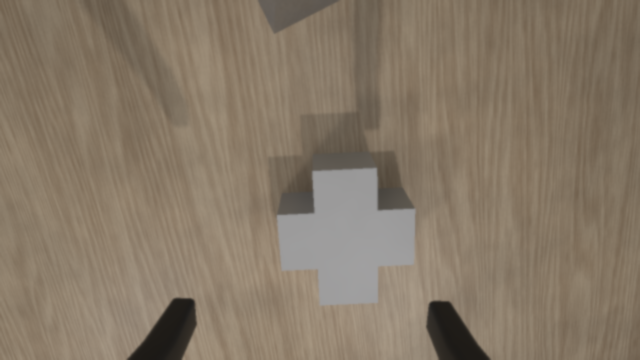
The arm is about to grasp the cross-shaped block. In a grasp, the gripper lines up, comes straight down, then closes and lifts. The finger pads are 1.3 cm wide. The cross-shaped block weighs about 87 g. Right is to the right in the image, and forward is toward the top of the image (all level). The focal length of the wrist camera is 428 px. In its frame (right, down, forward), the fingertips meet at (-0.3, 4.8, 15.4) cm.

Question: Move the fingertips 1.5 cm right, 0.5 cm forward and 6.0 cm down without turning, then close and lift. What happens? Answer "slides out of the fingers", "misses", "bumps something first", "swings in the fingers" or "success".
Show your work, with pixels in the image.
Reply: Open fingertips: (258, 231) and (428, 233)
Their height above the table: 2.6 cm
Way in: clear.
The fingers overlap it by 0.5 cm from their tips.
Width at the pads: 6.5 cm
Once gripped, the pads press on it head-on.
Weight: about 87 g
Center of mass: (344, 227), 0.2 cm horizontally from the middle of where it's gripped
The pads can hold that.
Answer: success

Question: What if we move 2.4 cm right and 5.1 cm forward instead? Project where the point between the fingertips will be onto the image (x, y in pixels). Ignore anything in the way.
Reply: (386, 177)

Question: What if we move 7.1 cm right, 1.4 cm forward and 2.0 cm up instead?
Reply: (545, 313)

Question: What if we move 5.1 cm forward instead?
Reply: (311, 179)

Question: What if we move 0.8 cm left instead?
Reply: (289, 314)

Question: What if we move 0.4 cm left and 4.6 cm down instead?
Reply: (304, 254)

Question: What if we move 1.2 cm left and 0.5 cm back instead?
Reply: (278, 327)

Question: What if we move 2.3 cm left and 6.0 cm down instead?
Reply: (266, 240)
